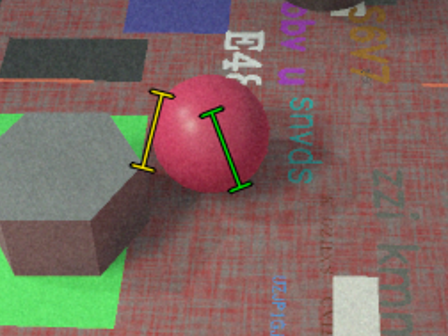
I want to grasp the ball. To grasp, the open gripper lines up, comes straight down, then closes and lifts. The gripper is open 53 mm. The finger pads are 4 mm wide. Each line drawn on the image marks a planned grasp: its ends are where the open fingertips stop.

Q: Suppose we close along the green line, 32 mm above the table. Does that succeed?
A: No.
